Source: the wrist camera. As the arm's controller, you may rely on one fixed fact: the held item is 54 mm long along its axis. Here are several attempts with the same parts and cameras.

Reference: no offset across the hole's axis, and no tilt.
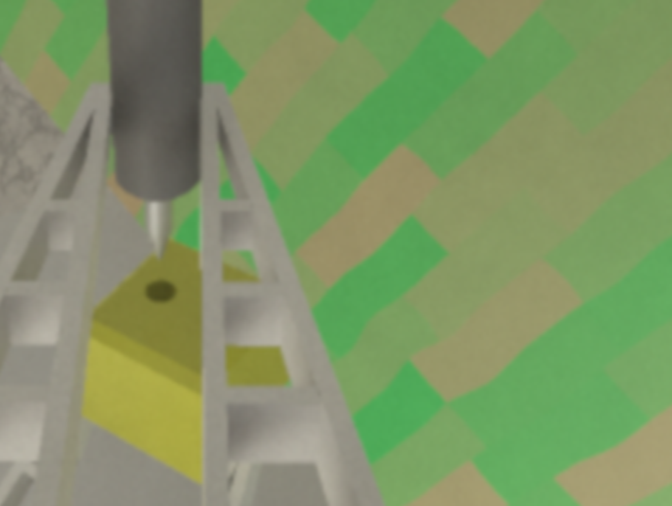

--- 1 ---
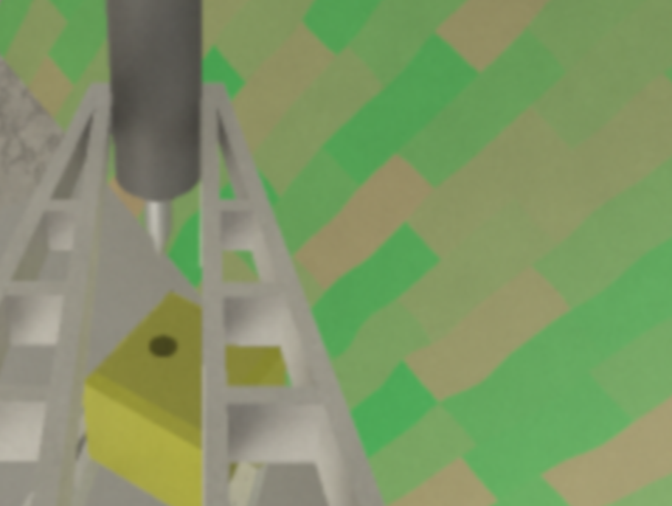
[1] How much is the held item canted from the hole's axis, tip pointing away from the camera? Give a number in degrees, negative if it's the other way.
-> 0
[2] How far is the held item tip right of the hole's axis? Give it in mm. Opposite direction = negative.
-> 0

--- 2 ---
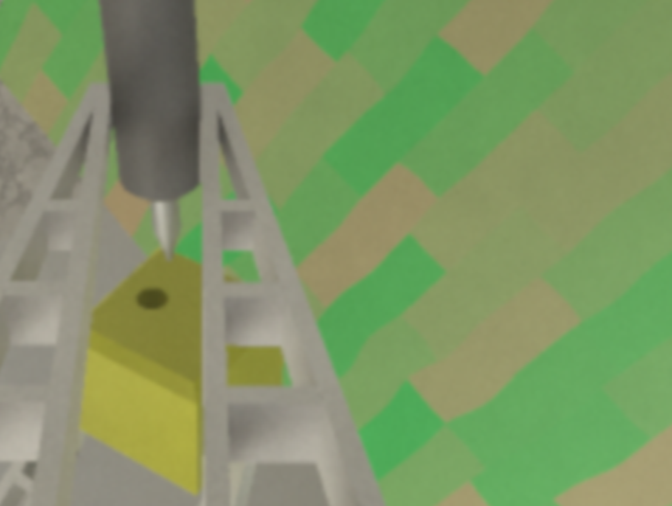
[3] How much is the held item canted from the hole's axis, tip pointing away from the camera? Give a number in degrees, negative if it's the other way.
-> 0
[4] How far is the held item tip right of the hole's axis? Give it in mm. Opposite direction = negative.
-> 3

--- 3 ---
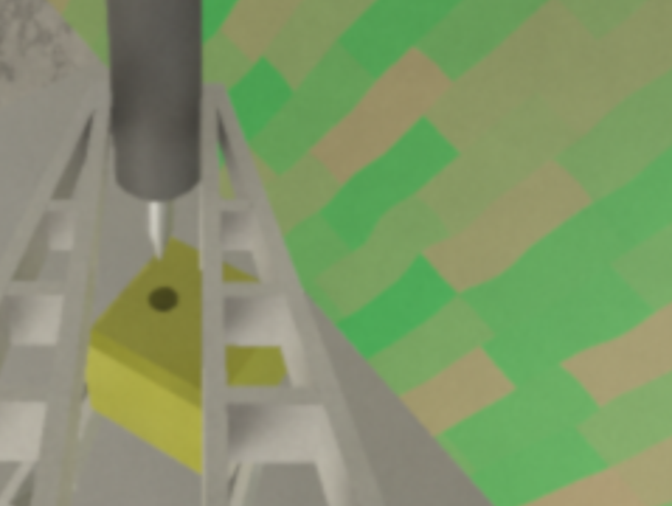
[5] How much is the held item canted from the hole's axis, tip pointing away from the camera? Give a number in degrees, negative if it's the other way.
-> -8

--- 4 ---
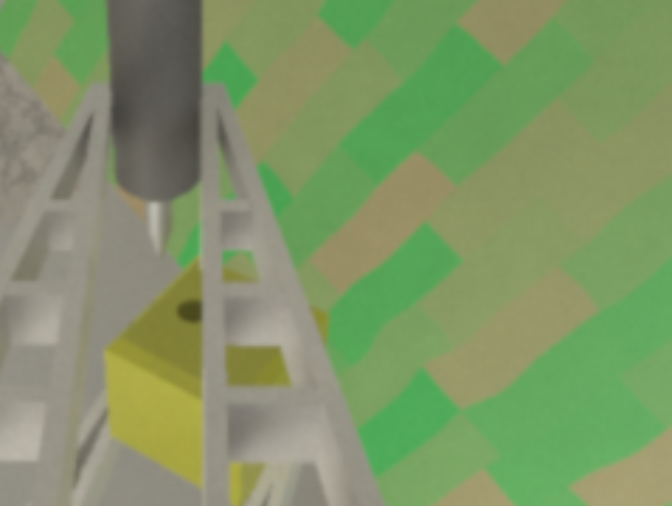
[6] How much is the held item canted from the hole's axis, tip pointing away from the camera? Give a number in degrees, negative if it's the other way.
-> 0
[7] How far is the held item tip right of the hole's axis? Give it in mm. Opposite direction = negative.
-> -5

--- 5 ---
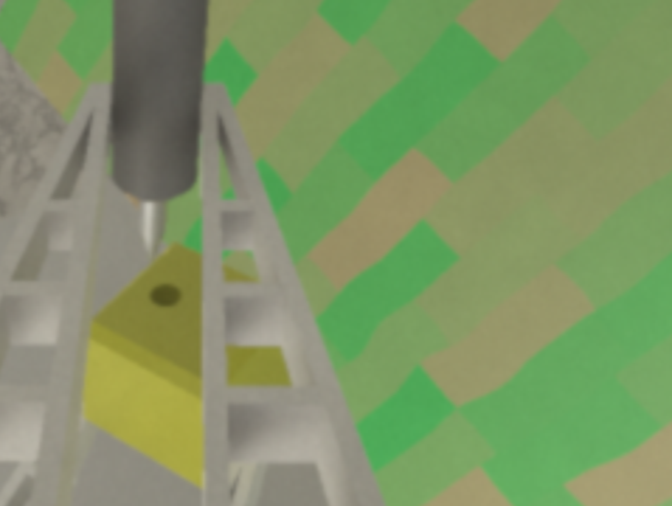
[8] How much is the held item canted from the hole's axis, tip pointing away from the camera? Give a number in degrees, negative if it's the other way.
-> -1
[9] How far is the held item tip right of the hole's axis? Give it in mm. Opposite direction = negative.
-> -2

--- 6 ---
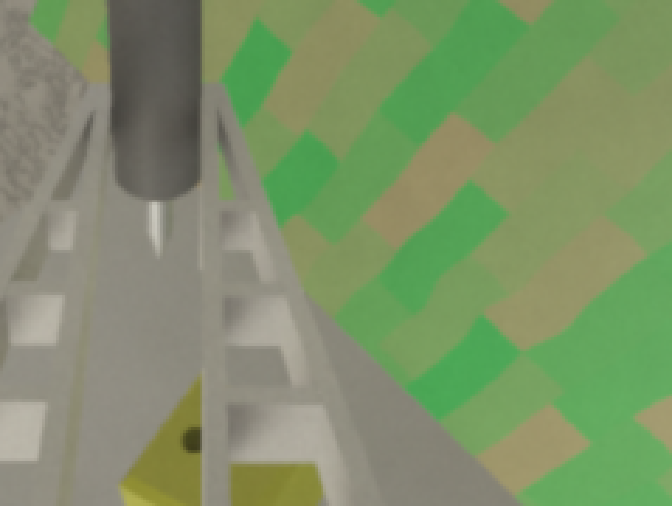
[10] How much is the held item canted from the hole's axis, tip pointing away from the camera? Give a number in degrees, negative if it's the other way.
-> -5

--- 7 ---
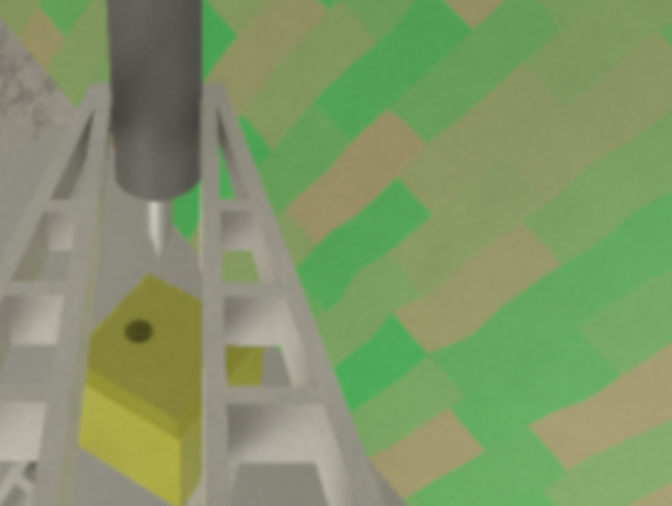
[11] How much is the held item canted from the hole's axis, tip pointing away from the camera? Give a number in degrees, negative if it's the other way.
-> -5
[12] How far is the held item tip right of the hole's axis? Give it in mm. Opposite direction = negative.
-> 4
